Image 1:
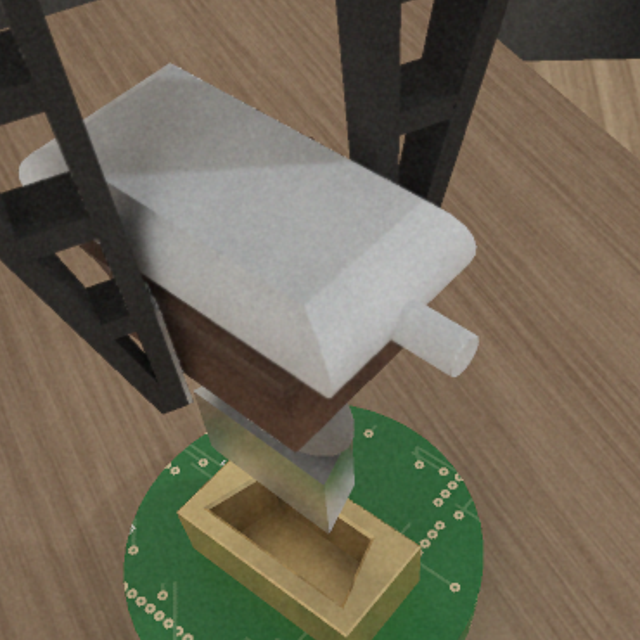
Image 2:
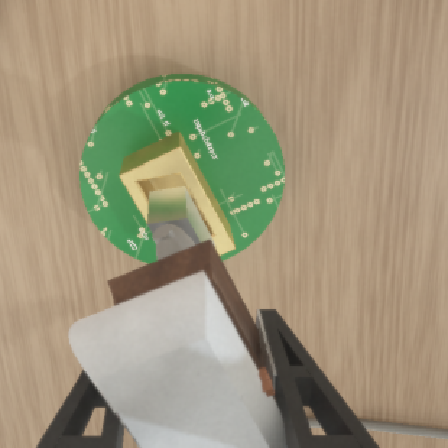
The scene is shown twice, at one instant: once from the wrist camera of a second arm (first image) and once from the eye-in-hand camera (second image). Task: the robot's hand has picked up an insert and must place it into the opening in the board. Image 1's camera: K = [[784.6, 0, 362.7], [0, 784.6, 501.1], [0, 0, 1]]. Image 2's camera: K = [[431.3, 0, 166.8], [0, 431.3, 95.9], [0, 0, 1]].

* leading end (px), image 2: (185, 220)
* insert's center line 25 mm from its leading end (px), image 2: (189, 280)
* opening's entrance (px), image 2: (178, 213)
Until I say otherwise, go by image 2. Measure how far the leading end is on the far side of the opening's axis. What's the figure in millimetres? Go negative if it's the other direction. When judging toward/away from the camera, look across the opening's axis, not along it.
-4.3
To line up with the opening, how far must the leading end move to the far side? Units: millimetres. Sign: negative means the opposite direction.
4.3
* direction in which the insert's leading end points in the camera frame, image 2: [0.00, -0.29, 0.96]
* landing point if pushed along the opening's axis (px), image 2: (184, 201)
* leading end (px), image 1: (288, 472)
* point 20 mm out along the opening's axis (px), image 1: (282, 468)
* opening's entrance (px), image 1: (296, 528)
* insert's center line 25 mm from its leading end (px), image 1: (271, 383)
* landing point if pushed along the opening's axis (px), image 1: (295, 505)
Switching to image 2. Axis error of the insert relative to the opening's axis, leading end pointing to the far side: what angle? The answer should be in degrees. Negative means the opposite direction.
-2
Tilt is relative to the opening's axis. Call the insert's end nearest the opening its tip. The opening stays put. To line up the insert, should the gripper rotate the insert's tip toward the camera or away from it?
Rotate the tip 2° away from the camera.
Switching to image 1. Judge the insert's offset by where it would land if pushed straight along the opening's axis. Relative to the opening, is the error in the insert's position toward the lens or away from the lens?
Away from the lens
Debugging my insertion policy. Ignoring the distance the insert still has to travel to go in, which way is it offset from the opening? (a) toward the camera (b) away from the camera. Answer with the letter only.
b
